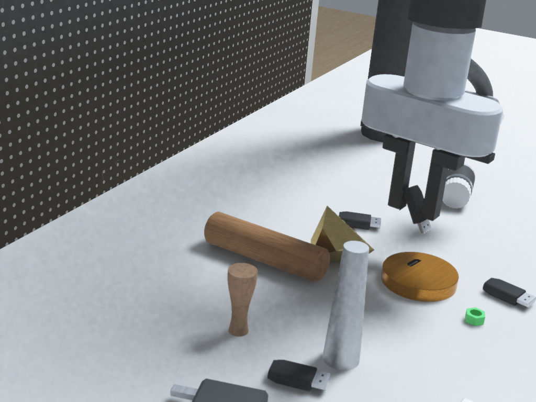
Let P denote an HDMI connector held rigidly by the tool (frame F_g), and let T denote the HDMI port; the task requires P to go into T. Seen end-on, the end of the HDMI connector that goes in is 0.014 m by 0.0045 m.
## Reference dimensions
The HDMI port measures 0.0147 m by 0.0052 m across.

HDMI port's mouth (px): [413, 262]
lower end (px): [425, 231]
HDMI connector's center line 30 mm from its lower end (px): [413, 195]
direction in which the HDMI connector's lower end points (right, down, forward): [0.31, 0.95, 0.05]
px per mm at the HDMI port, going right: 1.3
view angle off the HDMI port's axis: 62 deg
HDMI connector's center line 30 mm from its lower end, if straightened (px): [431, 197]
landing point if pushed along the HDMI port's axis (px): [421, 252]
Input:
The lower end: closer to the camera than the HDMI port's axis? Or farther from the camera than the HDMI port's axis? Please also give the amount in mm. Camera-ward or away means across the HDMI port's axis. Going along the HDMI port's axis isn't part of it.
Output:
farther, 19.4 mm
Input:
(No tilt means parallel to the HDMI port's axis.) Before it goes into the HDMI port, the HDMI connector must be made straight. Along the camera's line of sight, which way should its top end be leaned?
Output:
Toward the camera
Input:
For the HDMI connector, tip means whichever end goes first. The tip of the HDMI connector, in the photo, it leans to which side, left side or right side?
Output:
right
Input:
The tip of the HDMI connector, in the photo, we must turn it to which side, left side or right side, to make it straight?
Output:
left
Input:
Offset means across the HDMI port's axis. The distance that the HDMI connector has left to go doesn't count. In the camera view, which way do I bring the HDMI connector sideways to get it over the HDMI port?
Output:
To the left
